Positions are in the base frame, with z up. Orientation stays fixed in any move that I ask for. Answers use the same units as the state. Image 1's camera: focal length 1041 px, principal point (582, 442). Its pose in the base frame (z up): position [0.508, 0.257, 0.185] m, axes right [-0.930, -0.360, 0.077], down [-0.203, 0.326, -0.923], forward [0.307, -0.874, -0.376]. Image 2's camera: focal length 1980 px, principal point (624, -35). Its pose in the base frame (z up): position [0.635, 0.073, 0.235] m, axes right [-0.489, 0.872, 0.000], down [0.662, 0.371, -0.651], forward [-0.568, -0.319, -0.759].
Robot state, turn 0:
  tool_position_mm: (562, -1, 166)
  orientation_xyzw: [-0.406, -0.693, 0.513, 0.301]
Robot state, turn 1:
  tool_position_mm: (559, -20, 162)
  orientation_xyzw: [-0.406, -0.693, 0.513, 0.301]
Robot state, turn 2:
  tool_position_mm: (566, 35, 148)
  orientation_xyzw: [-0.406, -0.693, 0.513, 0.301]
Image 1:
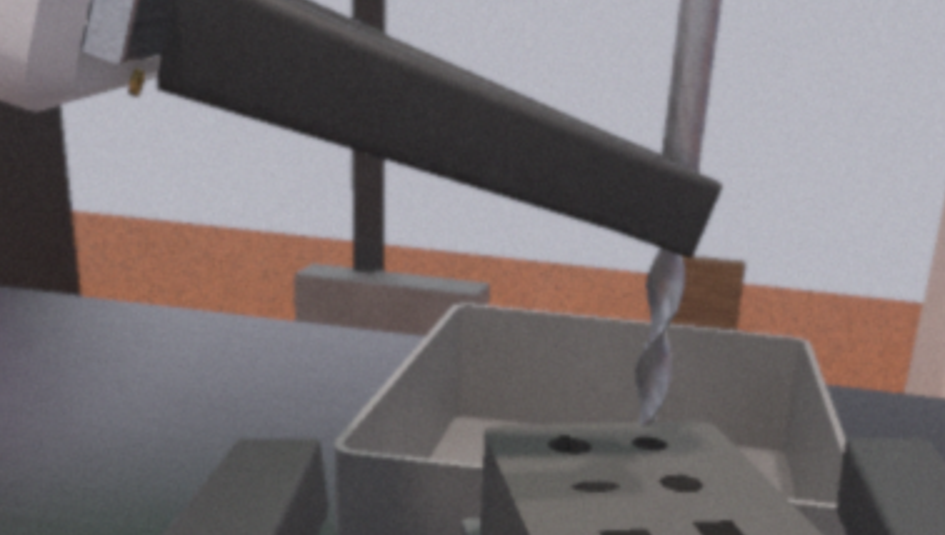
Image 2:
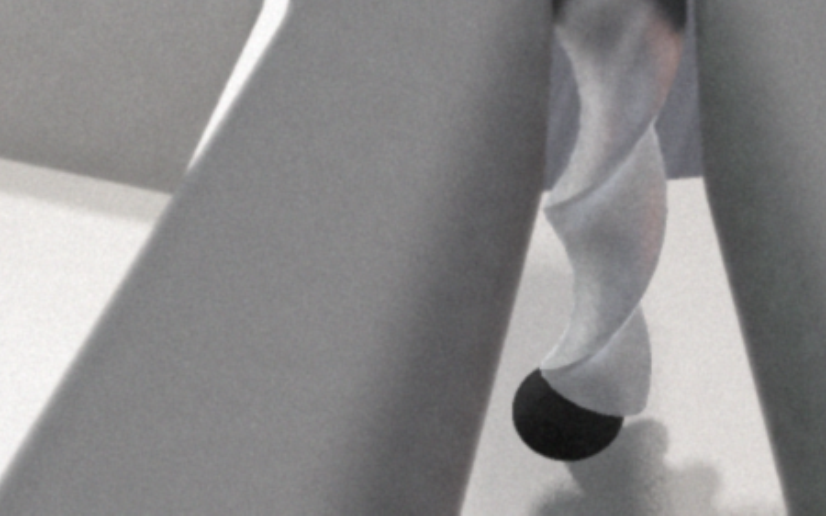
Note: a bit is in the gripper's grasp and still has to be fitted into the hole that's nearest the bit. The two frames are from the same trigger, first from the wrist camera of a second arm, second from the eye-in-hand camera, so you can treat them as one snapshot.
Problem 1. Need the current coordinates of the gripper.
(566, 35, 148)

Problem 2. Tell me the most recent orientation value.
[-0.406, -0.693, 0.513, 0.301]

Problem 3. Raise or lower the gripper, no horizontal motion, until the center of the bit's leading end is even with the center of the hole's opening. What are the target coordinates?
(566, 35, 141)
